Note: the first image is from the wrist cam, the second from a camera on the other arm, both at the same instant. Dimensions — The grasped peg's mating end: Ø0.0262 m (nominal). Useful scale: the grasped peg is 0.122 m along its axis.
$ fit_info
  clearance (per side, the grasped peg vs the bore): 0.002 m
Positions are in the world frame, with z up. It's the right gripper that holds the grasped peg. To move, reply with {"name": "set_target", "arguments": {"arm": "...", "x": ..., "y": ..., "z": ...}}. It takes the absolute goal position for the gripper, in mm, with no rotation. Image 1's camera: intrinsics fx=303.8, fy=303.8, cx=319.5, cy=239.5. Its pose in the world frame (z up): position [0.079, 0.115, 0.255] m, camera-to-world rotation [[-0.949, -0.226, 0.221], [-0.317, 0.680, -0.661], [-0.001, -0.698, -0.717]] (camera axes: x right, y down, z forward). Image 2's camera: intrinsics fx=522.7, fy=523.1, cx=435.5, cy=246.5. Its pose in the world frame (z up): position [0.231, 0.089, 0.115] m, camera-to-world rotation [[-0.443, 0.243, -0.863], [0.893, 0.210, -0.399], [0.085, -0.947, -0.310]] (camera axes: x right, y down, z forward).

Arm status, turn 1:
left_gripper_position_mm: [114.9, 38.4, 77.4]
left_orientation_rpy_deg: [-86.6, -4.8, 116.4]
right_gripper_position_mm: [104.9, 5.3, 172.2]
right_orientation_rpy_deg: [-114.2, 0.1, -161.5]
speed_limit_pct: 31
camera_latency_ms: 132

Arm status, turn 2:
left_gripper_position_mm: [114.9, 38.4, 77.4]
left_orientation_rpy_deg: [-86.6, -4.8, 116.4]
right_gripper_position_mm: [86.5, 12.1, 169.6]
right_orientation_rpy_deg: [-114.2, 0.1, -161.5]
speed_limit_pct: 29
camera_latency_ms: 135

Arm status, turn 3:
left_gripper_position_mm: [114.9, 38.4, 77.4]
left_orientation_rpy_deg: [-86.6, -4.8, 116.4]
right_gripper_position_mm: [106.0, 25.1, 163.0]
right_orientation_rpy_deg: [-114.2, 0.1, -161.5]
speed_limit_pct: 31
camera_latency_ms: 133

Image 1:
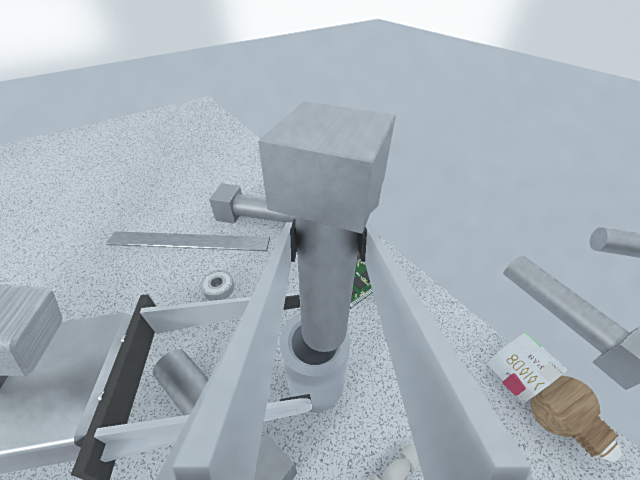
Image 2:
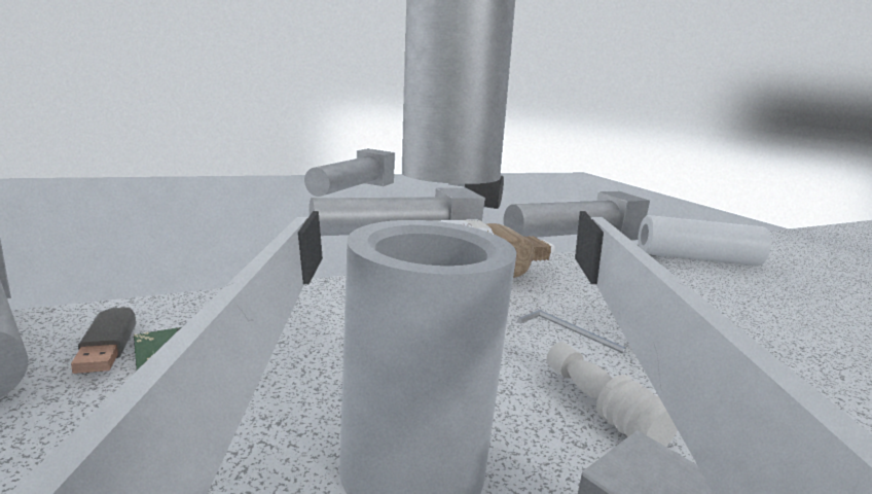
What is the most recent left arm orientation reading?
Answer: [-86.6, -4.8, 116.4]
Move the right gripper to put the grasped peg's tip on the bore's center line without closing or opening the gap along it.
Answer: {"name": "set_target", "arguments": {"arm": "right", "x": 112.1, "y": 24.3, "z": 163.0}}
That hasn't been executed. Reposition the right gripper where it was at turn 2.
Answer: {"name": "set_target", "arguments": {"arm": "right", "x": 86.5, "y": 12.1, "z": 169.6}}
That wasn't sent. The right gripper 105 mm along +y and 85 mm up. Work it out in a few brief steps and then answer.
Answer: Now at [106.0, 25.1, 163.0]
Move by [0.0, 105.0, 85.0]
x: 106.0 + 0.0 = 106.0
y: 25.1 + 105.0 = 130.1
z: 163.0 + 85.0 = 248.0
=> {"name": "set_target", "arguments": {"arm": "right", "x": 106.0, "y": 130.1, "z": 248.0}}
